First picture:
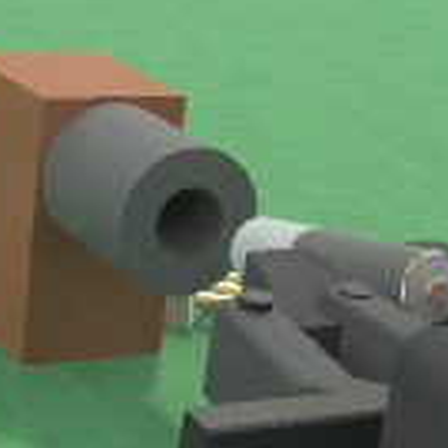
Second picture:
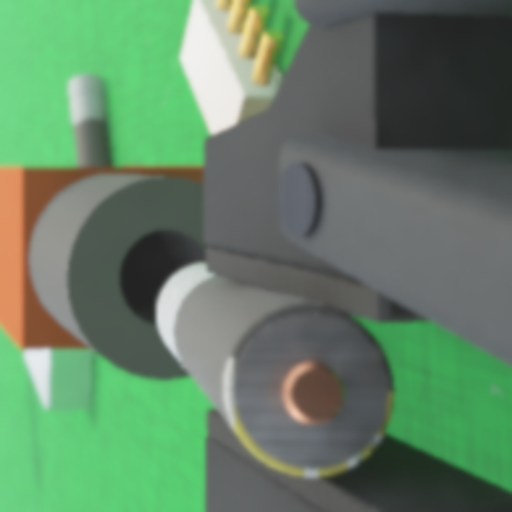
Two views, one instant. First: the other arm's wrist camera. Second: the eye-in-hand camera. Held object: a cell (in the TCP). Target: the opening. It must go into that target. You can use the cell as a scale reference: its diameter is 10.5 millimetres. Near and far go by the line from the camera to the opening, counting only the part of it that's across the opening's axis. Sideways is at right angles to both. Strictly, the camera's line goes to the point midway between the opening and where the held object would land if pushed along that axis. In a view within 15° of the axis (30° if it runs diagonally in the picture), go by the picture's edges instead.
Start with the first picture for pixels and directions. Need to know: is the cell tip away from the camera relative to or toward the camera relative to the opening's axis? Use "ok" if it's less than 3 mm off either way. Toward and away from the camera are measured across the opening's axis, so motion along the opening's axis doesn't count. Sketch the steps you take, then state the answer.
The first picture: tip at (258, 251), opening at (189, 222)
The second picture: tip at (207, 314), opening at (166, 278)
Let g be the gap along the axis, d the offset away from the first picture's camera, and s the offset downward in the first picture
s ≈ -1.7 mm
In the first picture it looks 11.2 mm out along the axis: 0.55 g + 0.84 d = 11.2
In the second picture it looks 2.0 mm across the axis (down is positive): -0.99 d + 0.15 s = 2.0
Solving: g = 23.8 mm, d = -2.3 mm
=> ok
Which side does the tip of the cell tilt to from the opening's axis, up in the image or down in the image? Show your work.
Tip at (258, 251)
30 mm back along its center line: (373, 276)
If it were straight, that would be at (364, 314)
The difference has a component of 37.2 px up in the image
At about 7.11 px/mm, that's 37.2 / 7.11 = 5.2 mm
Its tail end leans asin(5.2 / 30) = 10° that way, so its tip points down in the image
=> down
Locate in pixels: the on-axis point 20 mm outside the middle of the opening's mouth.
(250, 259)
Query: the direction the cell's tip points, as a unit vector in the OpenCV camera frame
[-0.55, -0.08, 0.83]
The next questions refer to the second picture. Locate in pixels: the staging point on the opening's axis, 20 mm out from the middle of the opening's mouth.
(219, 298)
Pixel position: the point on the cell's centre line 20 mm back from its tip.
(241, 339)
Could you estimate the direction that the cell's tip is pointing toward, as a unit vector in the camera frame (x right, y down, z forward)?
[0.03, 0.09, 1.00]
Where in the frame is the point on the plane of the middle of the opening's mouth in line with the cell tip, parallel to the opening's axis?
(146, 287)
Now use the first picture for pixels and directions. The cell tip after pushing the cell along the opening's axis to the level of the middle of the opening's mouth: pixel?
(185, 207)
